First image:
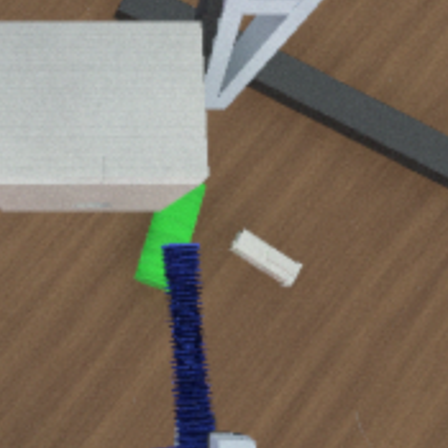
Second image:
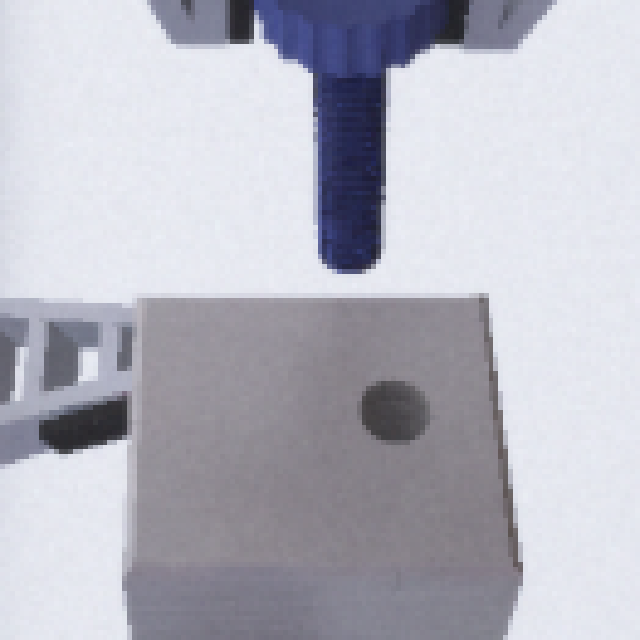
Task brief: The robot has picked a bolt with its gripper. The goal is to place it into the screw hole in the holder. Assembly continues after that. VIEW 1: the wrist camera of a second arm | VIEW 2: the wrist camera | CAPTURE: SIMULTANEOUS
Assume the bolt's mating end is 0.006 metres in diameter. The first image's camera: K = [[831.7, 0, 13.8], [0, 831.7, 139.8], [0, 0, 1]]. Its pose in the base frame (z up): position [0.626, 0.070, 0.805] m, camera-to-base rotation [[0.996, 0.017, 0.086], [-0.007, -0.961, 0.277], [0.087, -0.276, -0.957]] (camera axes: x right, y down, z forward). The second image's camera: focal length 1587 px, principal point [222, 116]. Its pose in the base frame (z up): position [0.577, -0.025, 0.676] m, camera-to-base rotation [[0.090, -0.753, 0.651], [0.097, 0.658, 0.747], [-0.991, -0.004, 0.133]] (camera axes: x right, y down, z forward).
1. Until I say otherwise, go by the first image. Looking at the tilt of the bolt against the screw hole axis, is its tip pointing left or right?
left

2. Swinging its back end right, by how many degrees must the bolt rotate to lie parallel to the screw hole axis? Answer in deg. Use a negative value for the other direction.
-2.3

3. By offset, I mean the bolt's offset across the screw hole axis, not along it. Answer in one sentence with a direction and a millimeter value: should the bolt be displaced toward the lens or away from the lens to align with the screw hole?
It should be displaced 1.7 mm away from the lens.

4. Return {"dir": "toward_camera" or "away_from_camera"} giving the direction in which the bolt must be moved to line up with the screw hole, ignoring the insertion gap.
{"dir": "away_from_camera"}

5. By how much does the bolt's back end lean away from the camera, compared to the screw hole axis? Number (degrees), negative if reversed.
-2.1

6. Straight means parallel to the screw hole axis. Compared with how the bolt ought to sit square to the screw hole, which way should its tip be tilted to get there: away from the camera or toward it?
Toward it

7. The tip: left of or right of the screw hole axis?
right
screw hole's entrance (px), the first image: [92, 205]
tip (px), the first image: [179, 244]
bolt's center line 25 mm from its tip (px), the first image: [194, 421]
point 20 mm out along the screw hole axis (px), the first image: [94, 337]
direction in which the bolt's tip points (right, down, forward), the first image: [-0.04, -0.97, 0.24]
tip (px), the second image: [349, 249]
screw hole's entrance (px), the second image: [394, 411]
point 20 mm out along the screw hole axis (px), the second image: [412, 277]
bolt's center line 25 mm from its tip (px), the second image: [350, 49]
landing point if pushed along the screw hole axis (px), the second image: [346, 290]
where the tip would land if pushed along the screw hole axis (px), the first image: [178, 202]
